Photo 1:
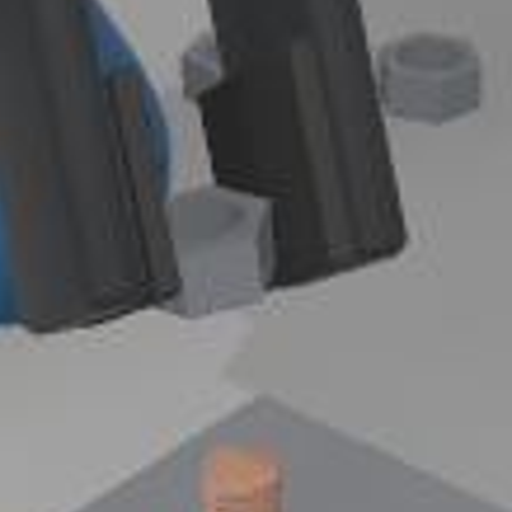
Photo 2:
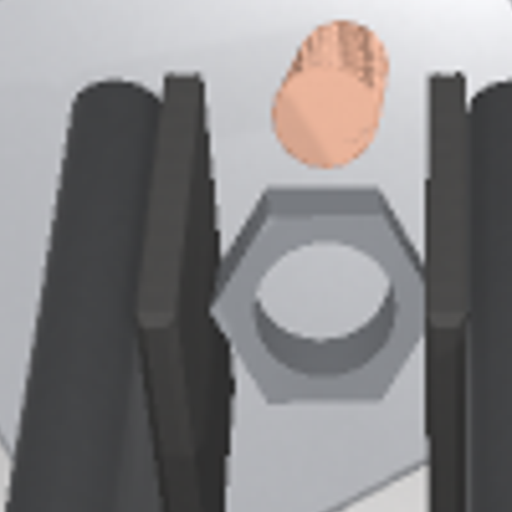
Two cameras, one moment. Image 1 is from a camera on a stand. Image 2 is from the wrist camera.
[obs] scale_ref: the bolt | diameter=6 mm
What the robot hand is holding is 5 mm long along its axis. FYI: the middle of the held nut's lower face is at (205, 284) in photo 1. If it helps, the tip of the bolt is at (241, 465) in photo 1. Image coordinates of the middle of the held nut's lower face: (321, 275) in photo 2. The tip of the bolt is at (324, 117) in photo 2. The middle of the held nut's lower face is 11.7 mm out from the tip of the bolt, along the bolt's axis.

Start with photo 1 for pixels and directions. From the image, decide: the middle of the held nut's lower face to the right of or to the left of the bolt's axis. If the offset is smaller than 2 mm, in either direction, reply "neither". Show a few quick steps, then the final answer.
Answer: Leading end at (205, 284), bolt at (241, 465)
Gap along the axis ≈ 11.7 mm
Pushed straight on, it lands at (206, 421)
Its miss has a component of 34.5 px left
Scale that way ≈ 13.85 px/mm
Offset = 34.5 / 13.85 = 2.5 mm
=> Left

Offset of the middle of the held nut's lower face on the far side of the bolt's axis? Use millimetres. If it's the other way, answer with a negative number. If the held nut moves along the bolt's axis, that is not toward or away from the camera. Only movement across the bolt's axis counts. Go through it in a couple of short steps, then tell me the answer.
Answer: Leading end at (205, 284), bolt at (241, 465)
Gap along the axis ≈ 11.7 mm
Pushed straight on, it lands at (206, 421)
Its miss has a component of 44.7 px to the far side
Scale that way ≈ 7.82 px/mm
Offset = 44.7 / 7.82 = 5.7 mm
=> 5.7

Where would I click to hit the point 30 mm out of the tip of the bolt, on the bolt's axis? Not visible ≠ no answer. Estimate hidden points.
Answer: (240, 92)

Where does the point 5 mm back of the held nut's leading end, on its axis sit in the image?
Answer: (196, 221)

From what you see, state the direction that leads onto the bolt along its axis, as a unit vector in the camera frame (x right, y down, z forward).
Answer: [-0.03, 0.82, 0.57]

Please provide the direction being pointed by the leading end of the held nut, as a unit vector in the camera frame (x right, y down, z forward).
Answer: [0.09, 0.85, 0.51]

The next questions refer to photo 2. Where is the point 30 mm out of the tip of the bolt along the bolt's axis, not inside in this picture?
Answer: (285, 230)

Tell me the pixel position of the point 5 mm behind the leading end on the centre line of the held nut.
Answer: (325, 309)

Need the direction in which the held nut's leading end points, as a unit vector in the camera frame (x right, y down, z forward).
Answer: [-0.09, -0.26, 0.96]

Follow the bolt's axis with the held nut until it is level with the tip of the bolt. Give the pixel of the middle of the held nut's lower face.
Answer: (334, 227)
